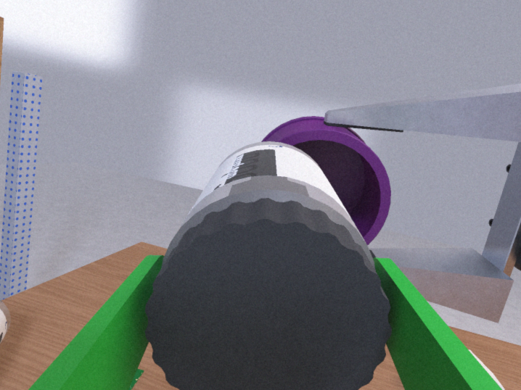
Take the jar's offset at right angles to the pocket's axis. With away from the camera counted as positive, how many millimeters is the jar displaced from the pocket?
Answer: -6 mm

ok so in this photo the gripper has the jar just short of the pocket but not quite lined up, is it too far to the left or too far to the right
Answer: too far to the left

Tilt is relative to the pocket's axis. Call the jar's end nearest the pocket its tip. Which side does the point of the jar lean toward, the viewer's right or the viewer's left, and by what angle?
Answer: The viewer's left, 2°

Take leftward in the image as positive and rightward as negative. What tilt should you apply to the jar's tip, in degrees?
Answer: -2°

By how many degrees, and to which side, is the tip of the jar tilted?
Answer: 2° to the left
